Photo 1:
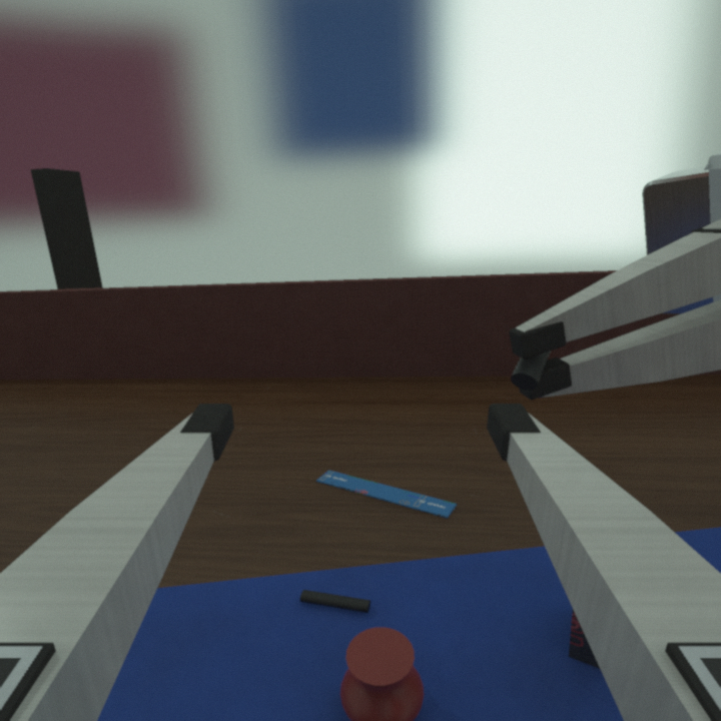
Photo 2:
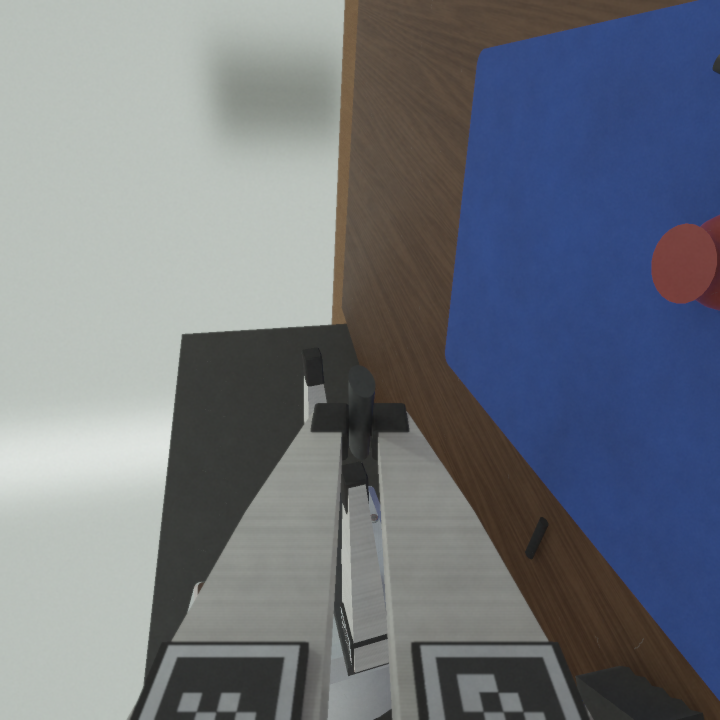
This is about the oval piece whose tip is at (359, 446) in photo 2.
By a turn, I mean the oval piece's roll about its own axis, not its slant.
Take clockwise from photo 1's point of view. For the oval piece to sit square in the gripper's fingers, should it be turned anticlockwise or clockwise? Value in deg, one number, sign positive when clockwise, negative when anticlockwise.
-22
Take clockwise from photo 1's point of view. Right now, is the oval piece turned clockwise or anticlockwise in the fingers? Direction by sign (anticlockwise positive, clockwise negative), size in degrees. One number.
-22
